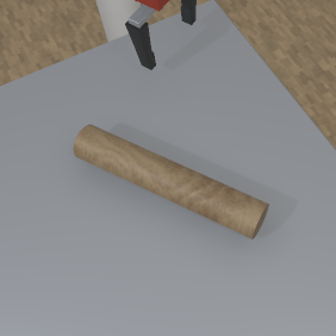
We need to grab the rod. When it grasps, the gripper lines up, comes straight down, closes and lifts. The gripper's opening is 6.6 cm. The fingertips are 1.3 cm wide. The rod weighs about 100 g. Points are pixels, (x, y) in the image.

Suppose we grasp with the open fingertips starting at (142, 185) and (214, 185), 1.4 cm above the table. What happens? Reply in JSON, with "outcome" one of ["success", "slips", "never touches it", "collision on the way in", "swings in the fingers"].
{"outcome": "collision on the way in"}
